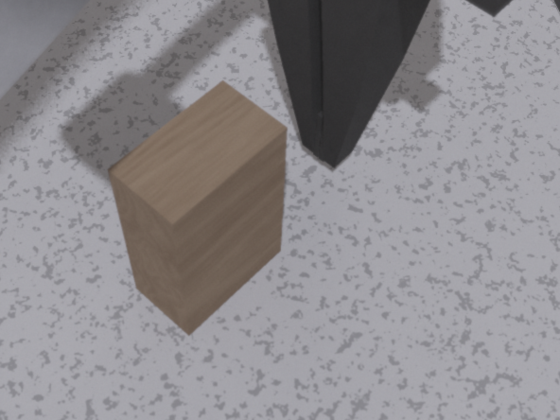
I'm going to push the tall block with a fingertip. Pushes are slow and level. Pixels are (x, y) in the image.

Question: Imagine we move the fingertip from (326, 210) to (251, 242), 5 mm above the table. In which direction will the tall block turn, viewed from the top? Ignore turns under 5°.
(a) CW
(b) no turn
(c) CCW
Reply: b
